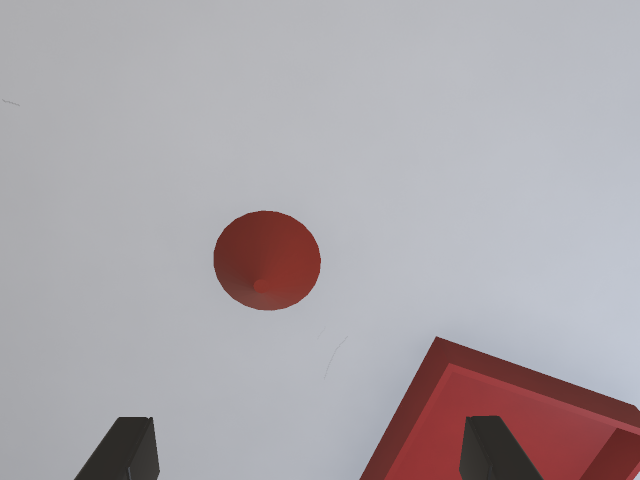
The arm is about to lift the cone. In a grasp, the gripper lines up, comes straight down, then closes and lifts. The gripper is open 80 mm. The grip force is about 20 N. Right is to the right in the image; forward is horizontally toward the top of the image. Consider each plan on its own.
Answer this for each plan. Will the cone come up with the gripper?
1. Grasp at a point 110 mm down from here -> No
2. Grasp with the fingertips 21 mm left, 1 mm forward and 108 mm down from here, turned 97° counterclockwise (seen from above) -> No
